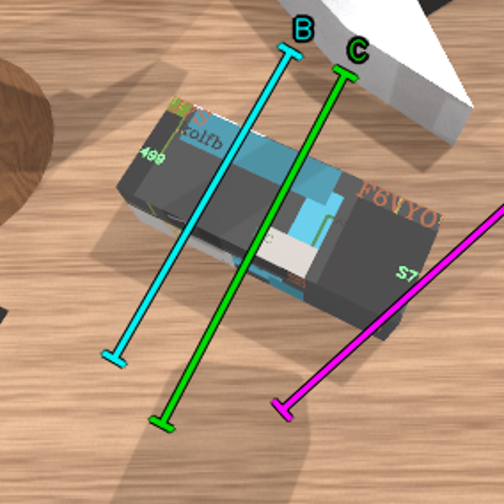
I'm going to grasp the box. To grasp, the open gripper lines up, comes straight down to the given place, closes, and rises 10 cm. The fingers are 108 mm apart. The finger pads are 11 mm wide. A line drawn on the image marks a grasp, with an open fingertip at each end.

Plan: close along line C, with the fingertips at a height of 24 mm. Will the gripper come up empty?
No.
